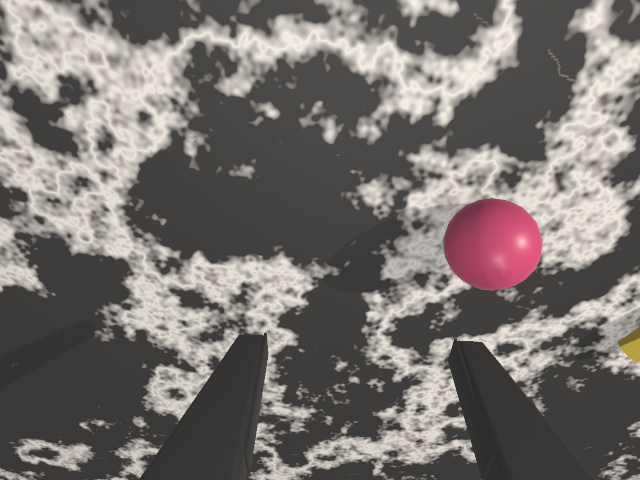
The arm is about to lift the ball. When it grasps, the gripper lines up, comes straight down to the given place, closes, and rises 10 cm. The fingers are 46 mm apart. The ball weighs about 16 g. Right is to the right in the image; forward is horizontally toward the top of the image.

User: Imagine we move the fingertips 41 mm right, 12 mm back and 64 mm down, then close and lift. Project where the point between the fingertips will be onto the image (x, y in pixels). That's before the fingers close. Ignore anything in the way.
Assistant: [452, 242]

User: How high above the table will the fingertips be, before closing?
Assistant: 24 mm

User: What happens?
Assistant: A finger hits the ball on the way in.

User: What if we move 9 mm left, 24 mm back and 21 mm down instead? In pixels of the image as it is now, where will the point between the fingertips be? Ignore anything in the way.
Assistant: [325, 345]

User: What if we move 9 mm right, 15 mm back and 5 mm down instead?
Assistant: [386, 369]

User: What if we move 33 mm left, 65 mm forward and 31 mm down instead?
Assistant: [219, 41]

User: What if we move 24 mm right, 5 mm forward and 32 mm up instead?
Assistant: [504, 470]

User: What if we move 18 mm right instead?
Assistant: [429, 347]

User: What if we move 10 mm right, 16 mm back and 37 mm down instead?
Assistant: [380, 296]

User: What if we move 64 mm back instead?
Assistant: [350, 476]
